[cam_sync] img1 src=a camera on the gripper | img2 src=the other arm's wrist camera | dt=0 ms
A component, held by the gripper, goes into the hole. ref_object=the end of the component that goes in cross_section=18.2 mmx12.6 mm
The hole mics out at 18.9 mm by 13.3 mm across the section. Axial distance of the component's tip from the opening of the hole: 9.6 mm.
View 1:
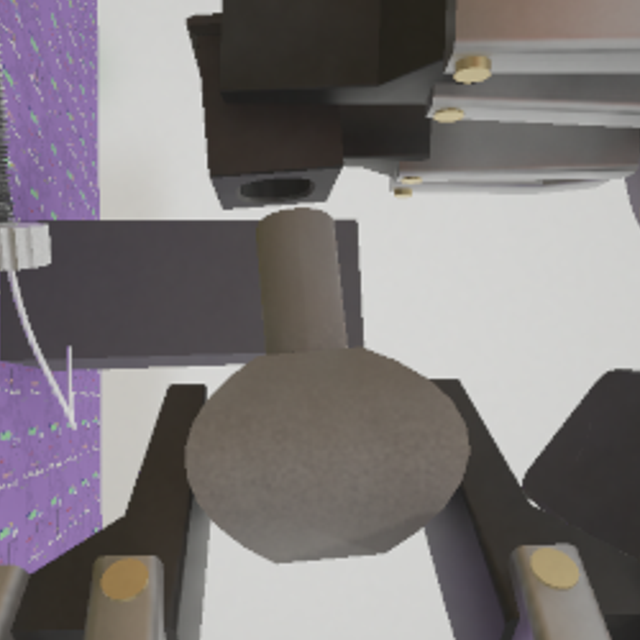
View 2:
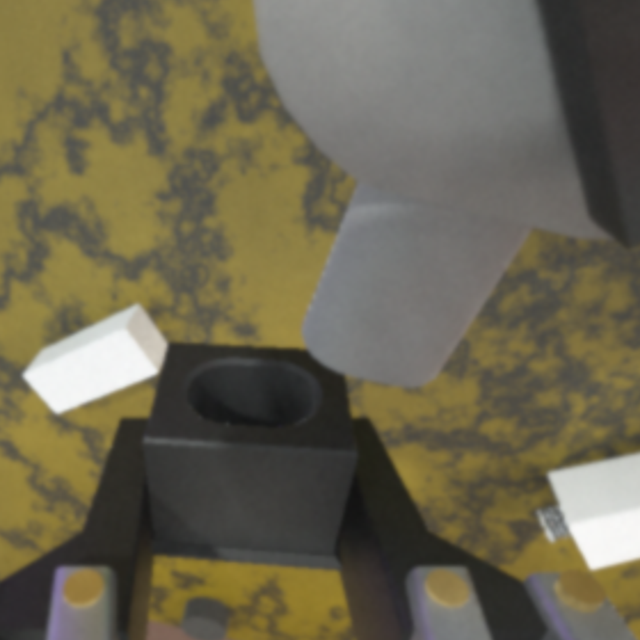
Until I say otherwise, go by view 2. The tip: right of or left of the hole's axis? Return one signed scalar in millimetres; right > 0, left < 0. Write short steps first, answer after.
Tip at [367, 351], hole at [251, 390]
Gap along the axis ≈ 9.6 mm
Pushed straight in, it lands at [354, 405]
Its miss has a component of 104.4 px right
Scale that way ≈ 7.09 px/mm
Offset = 104.4 / 7.09 = 14.7 mm
=> 14.7

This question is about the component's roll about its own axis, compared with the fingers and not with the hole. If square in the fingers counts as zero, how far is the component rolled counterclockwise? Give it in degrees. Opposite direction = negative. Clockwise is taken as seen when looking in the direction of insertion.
1
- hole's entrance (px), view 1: [275, 191]
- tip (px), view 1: [294, 229]
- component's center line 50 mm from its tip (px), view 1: [324, 546]
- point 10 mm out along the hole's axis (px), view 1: [279, 244]
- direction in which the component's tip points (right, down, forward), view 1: [-0.09, -0.98, 0.20]
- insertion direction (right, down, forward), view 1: [-0.08, -1.00, -0.01]
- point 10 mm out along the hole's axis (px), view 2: [254, 333]
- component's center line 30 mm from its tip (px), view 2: [495, 102]
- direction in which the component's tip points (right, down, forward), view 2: [-0.20, 0.72, 0.66]
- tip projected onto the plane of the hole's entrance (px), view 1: [289, 170]

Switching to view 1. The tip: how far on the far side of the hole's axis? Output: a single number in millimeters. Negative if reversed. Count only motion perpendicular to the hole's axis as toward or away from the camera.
-14.5

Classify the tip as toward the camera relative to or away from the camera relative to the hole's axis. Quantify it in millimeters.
toward, 14.5 mm
